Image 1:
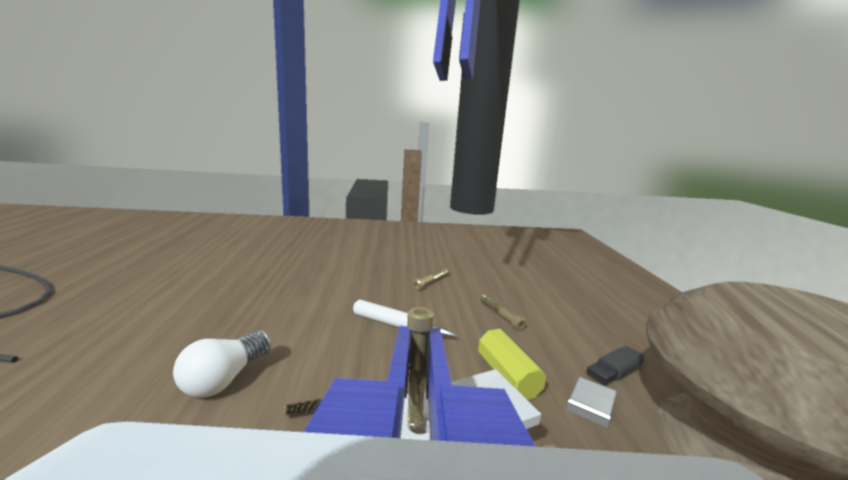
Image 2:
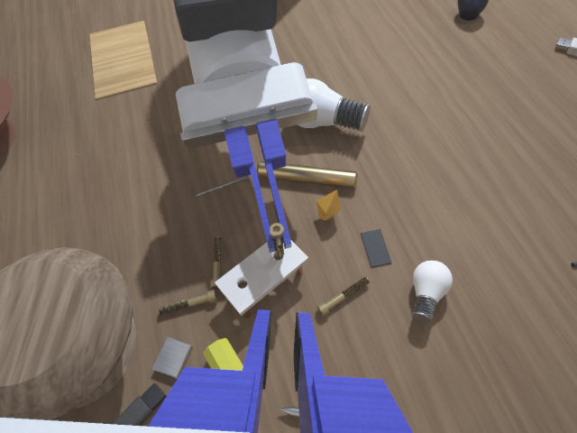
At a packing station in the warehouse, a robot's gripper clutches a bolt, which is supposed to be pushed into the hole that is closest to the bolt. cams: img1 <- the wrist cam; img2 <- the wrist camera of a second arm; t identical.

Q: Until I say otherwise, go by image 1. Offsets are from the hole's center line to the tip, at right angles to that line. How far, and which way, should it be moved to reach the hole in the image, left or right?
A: 2 mm right
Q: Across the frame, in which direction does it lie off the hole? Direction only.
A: left
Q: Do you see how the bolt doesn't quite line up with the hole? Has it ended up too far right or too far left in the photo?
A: It's ended up too far left.
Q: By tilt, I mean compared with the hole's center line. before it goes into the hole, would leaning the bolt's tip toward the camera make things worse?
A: yes
